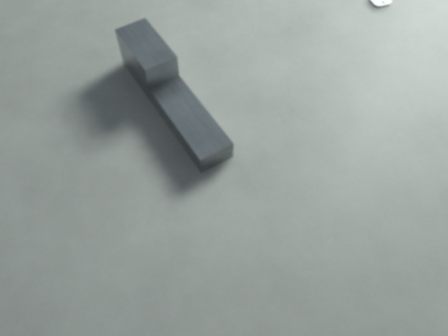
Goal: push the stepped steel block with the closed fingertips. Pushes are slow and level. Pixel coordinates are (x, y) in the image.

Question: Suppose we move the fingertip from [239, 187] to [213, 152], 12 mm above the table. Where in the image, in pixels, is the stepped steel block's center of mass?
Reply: [164, 83]

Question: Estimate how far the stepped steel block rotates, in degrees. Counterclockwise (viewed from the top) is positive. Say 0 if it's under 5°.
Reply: 0
